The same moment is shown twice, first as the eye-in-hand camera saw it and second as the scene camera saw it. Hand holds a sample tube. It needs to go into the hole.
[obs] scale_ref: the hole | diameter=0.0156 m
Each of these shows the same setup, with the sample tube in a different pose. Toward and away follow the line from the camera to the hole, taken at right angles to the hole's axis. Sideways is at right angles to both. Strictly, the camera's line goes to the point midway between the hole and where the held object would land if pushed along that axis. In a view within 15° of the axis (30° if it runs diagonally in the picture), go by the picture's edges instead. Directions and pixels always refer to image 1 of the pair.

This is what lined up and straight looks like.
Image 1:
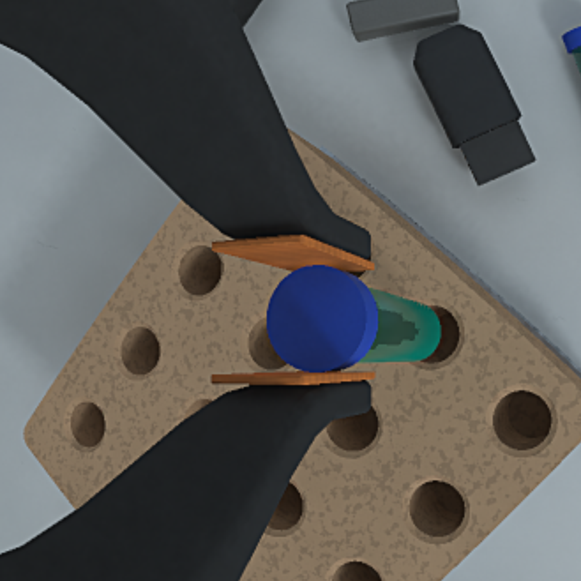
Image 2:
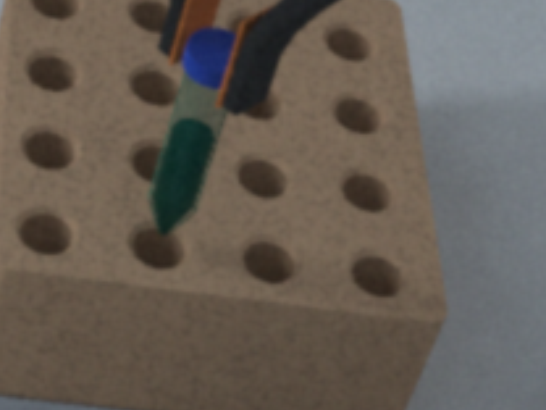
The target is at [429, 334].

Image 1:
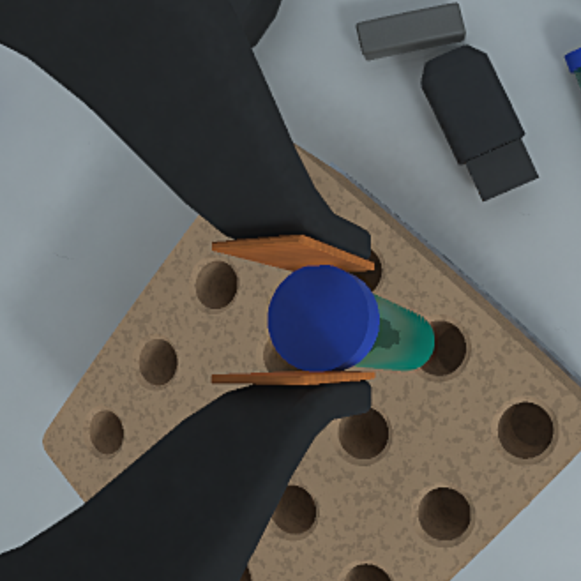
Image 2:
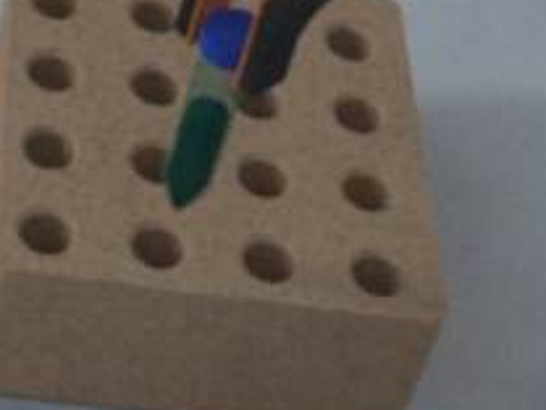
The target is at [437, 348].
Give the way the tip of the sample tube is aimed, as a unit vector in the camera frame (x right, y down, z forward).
[0.35, 0.03, 0.94]

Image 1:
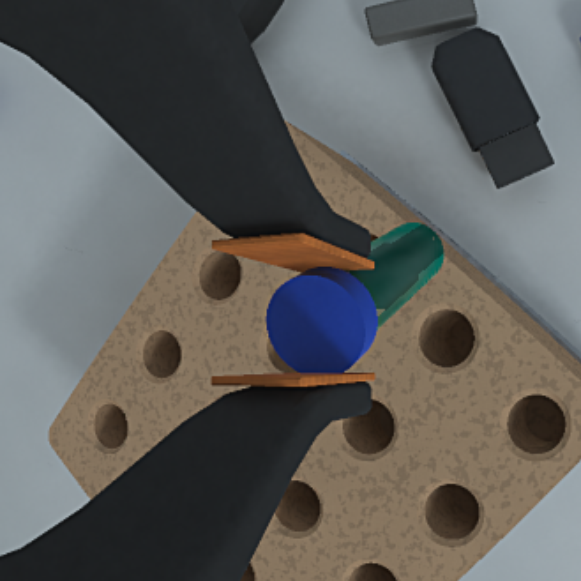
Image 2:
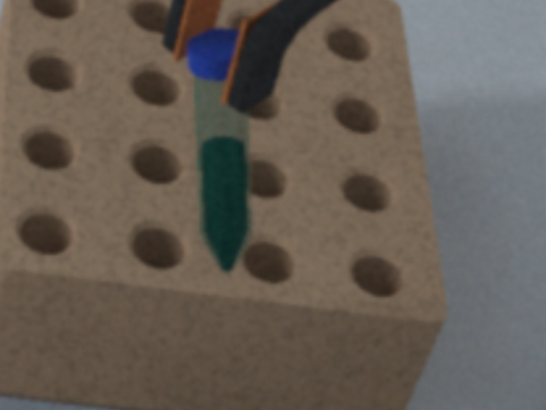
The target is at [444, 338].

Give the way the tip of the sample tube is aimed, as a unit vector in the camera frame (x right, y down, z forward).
[0.39, -0.34, 0.86]

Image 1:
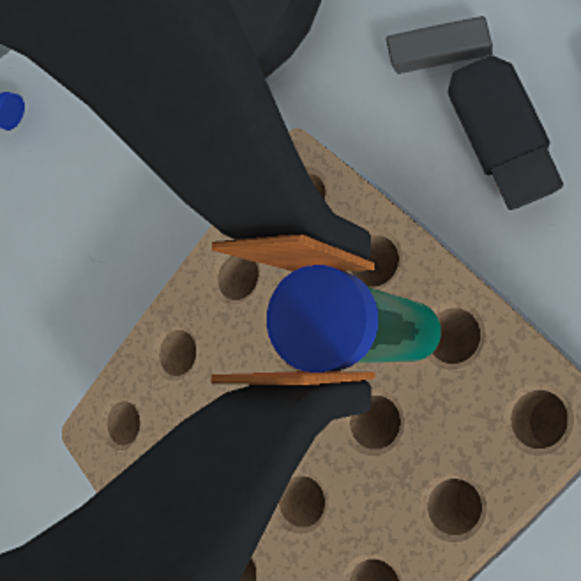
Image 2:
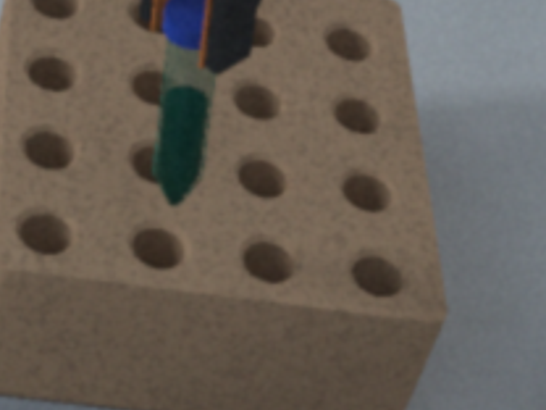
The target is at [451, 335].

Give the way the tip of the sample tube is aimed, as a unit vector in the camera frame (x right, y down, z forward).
[0.38, -0.01, 0.93]

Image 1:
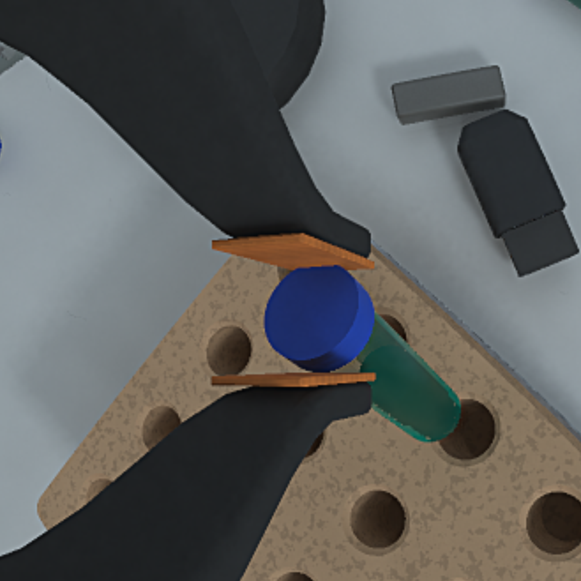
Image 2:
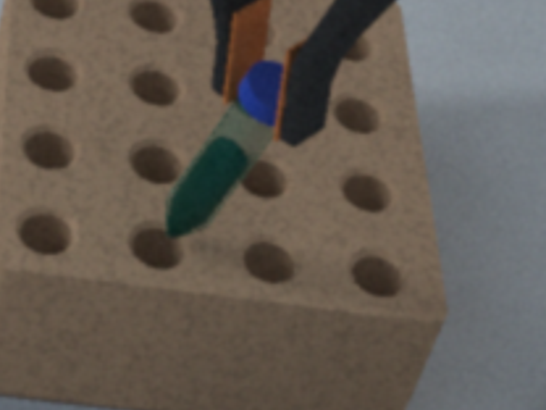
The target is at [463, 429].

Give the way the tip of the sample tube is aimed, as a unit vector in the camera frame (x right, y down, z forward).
[0.46, 0.33, 0.83]
